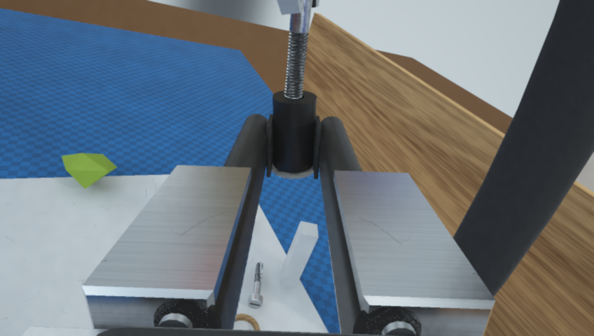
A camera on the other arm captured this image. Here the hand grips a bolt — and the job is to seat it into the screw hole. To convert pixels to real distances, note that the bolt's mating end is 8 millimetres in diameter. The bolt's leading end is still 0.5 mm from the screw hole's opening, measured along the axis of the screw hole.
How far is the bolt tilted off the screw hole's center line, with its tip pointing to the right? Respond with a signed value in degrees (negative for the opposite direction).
-4

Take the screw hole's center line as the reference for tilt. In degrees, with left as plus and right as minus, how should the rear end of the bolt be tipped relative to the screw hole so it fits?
+4°

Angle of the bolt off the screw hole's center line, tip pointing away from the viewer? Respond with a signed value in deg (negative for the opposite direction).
3

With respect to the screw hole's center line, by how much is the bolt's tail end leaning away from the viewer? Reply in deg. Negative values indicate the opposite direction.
-3

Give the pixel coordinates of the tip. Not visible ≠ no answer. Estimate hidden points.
[293, 96]

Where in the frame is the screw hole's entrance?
[294, 96]

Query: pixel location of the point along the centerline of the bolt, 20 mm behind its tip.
[297, 49]

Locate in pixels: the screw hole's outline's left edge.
[285, 96]

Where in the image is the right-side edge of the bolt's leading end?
[301, 96]

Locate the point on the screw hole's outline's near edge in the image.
[294, 99]

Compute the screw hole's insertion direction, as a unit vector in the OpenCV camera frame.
[-0.02, 0.87, 0.50]

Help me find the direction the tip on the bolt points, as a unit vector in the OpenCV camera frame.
[-0.08, 0.83, 0.55]

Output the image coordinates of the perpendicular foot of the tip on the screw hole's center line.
[294, 95]

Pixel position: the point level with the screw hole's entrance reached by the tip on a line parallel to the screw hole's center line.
[293, 97]

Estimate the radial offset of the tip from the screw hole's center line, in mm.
1.3
